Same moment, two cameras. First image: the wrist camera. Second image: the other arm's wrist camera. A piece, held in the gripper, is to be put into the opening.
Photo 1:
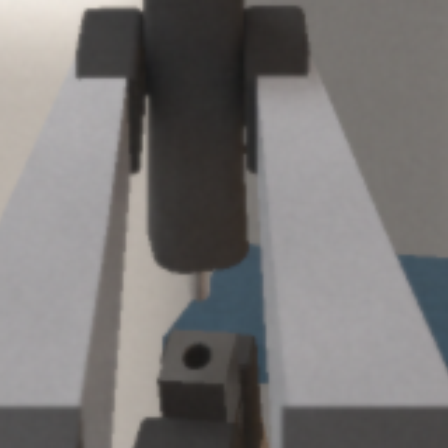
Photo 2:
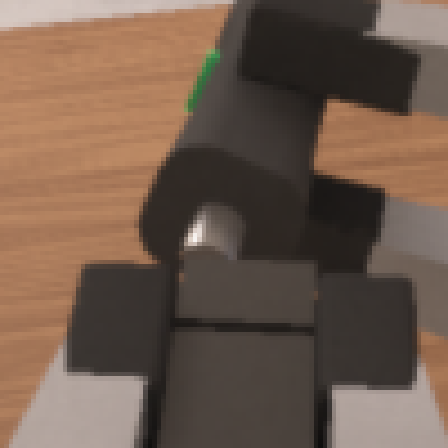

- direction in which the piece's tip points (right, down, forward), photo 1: [0.03, 0.91, 0.41]
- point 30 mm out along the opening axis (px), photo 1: (178, 153)
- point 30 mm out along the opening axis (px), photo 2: (259, 148)
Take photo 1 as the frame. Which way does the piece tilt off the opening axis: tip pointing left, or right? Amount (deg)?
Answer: 3° left
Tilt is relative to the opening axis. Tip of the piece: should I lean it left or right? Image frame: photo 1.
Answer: Right.
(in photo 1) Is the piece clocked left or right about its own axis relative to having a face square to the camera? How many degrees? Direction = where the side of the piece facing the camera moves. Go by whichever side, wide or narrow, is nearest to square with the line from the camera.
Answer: Can't tell exactly from this view: somewhere between 6° left and 24° right. I'd look again from closer, or from another side.
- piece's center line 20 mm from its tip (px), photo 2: (237, 174)
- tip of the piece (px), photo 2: (207, 261)
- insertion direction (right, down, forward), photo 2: [-0.03, 0.42, -0.91]
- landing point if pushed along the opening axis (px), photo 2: (202, 306)
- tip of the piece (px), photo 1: (198, 290)
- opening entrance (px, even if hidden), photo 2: (247, 308)
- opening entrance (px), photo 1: (197, 355)
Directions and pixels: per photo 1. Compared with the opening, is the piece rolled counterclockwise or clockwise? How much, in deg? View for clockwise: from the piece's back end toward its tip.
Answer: 20° counterclockwise
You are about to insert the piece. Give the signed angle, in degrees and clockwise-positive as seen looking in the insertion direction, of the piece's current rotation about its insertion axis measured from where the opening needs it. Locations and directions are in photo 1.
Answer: -20°
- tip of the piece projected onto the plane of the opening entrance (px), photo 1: (202, 338)
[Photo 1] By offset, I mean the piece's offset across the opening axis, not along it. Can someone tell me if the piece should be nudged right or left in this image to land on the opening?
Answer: It should be nudged left.
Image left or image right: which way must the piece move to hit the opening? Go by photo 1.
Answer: Image left
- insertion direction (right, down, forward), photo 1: [0.08, 0.94, 0.32]
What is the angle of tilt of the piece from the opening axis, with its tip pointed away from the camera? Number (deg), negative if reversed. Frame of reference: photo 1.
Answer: +6
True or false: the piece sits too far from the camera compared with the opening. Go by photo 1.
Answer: True
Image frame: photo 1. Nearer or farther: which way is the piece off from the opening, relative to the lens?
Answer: Farther
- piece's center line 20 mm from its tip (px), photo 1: (195, 163)
